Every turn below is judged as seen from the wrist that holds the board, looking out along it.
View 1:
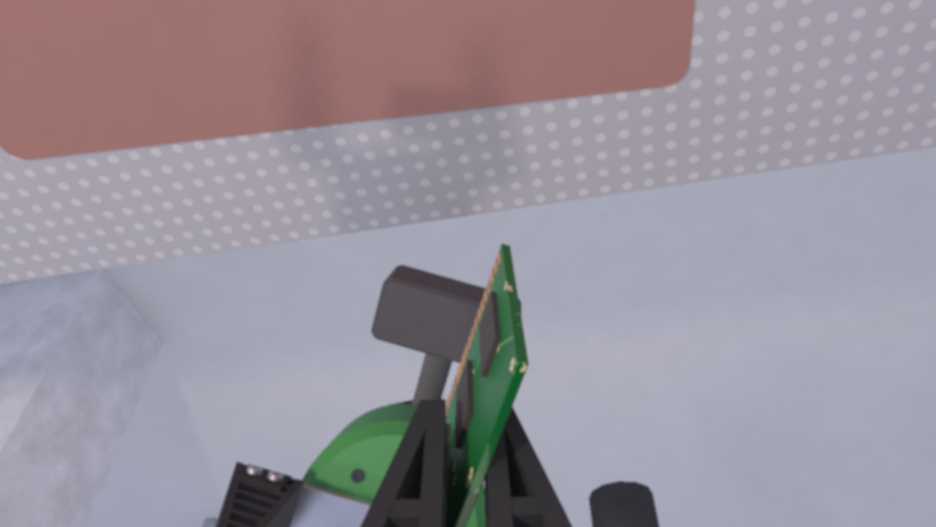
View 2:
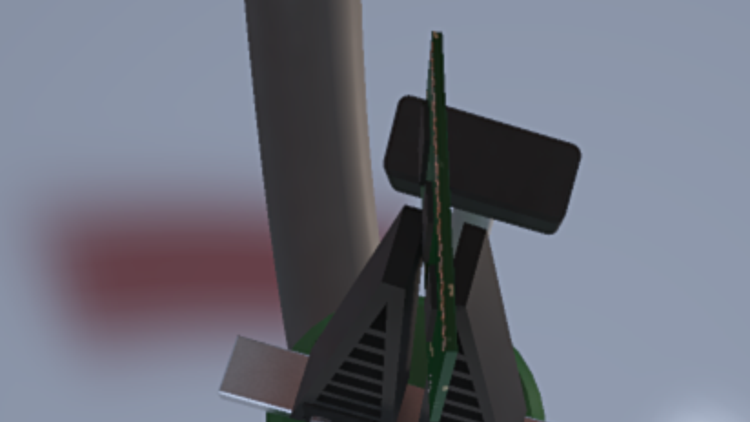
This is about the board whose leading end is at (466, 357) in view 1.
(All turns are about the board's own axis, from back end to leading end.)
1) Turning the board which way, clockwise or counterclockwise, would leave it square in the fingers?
counterclockwise

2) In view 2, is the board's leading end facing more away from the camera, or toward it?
toward
